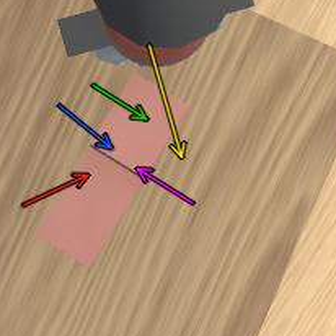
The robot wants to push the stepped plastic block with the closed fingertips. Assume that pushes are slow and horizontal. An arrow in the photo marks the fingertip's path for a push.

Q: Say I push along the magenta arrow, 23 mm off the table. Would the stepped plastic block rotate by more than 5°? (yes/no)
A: no
